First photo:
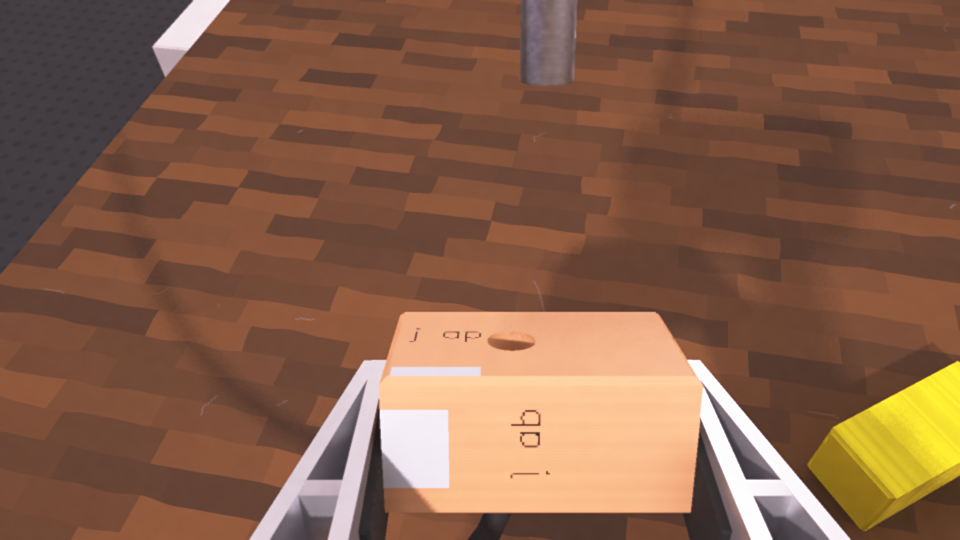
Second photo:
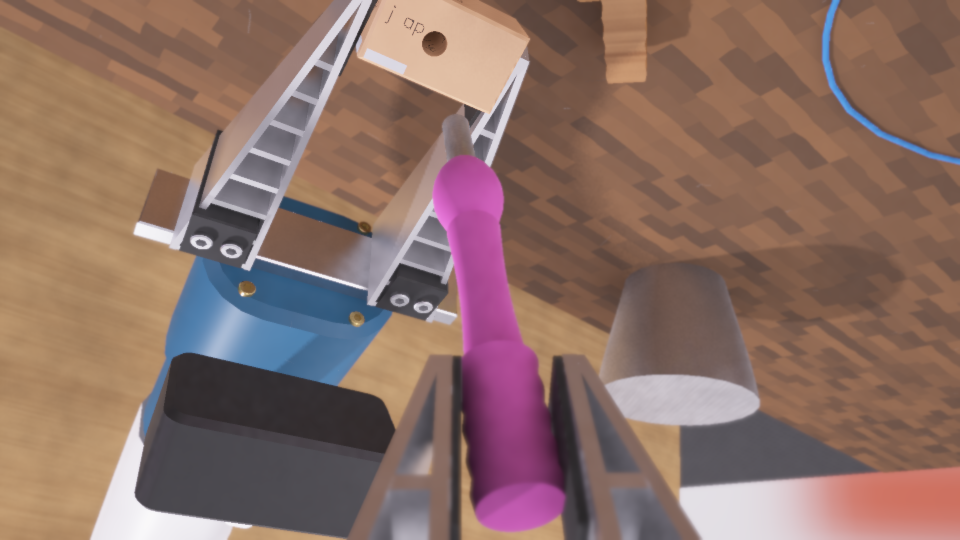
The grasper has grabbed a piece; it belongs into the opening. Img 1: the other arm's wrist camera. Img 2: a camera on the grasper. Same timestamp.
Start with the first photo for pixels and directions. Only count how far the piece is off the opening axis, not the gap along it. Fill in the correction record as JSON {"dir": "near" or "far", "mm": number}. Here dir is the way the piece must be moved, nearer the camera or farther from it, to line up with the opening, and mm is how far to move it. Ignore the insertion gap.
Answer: {"dir": "far", "mm": 5.3}

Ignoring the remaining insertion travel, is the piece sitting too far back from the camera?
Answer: No.

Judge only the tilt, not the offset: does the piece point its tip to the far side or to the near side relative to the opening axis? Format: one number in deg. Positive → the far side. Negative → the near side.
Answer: 7

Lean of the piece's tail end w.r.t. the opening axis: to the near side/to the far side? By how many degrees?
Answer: near side, 7 degrees

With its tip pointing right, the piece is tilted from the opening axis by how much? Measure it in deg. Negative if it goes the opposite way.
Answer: 0
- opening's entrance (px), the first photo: (511, 340)
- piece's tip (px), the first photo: (546, 81)
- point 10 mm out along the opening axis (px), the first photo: (512, 259)
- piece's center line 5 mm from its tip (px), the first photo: (548, 27)
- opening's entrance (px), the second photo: (434, 44)
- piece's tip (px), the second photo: (455, 125)
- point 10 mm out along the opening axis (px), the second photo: (440, 59)
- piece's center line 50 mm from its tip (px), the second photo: (486, 305)
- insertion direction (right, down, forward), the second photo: [-0.18, -0.57, 0.80]
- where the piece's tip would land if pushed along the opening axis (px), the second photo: (435, 71)
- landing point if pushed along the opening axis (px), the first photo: (539, 360)

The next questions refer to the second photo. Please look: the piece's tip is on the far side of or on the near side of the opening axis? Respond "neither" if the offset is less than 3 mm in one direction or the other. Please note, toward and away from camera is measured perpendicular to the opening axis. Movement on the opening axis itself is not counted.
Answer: far side

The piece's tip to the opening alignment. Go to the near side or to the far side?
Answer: near side

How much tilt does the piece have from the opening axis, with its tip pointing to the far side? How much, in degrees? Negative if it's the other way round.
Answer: -5

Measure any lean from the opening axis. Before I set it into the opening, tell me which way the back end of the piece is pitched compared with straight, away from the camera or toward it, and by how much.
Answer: Away from the camera by 5°
